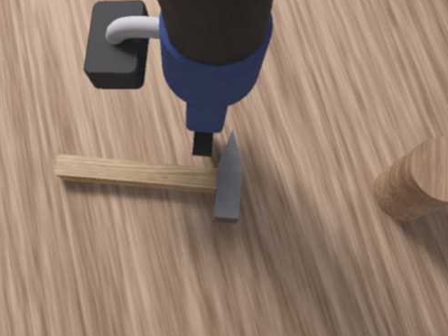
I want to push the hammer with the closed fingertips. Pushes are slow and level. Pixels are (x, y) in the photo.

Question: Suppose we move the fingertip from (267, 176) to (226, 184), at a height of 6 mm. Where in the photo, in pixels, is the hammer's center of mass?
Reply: (218, 183)

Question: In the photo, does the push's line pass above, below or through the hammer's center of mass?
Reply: Through it

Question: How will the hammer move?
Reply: It slides along with almost no turn.
